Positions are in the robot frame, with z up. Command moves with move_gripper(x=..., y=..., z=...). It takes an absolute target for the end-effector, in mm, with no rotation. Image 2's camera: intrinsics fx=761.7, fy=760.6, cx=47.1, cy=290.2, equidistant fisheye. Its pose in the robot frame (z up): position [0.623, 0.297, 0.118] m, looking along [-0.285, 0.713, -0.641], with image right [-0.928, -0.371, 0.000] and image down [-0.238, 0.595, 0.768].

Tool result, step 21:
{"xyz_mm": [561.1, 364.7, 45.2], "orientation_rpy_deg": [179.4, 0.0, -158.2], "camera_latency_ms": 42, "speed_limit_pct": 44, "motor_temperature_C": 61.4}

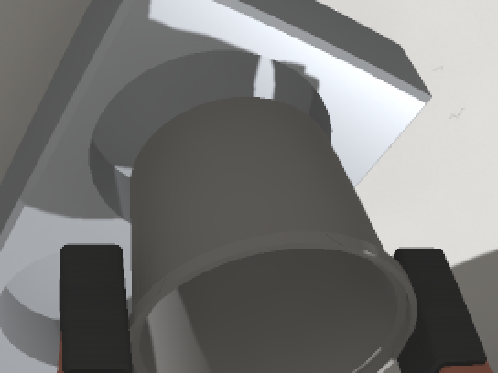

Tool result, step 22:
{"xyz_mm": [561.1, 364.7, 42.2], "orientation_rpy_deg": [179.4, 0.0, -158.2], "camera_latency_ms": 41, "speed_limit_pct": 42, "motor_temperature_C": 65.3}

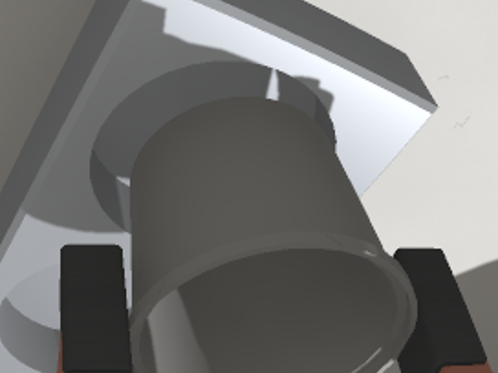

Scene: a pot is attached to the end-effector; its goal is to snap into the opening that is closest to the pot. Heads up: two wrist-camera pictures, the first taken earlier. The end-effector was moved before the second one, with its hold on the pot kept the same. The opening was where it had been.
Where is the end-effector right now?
[561.1, 364.7, 42.2]

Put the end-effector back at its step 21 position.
move_gripper(x=561.1, y=364.7, z=45.2)

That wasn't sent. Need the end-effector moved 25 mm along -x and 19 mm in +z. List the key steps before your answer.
Now at [561.1, 364.7, 42.2]
Move by [-25.0, 0.0, 19.0]
x: 561.1 - 25.0 = 536.1
y: 364.7 + 0.0 = 364.7
z: 42.2 + 19.0 = 61.2
So: move_gripper(x=536.1, y=364.7, z=61.2)

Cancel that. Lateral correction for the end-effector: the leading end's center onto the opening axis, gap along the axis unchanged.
move_gripper(x=564.6, y=364.6, z=42.2)
